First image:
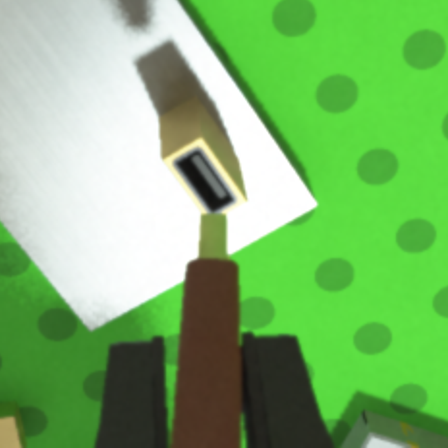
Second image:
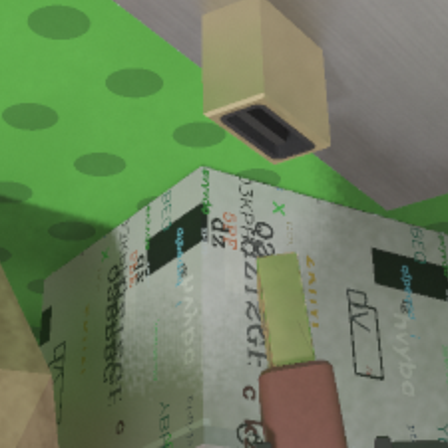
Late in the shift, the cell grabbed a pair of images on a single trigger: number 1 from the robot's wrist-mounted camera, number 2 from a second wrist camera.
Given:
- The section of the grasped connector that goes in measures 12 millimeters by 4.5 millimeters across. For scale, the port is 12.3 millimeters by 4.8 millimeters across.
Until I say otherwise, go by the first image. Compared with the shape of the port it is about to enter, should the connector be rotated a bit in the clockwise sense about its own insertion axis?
No
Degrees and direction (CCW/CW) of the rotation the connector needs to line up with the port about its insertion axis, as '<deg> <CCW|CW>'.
31 CCW
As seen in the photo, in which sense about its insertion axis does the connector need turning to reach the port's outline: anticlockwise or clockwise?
anticlockwise
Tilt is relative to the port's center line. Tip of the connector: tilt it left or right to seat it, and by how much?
Left by 6°
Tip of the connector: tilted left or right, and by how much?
Right by 6°
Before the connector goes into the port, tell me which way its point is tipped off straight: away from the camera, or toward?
Away
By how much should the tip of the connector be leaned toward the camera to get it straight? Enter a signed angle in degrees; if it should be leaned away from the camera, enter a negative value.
2°
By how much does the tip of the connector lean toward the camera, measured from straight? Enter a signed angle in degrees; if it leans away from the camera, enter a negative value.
-2°
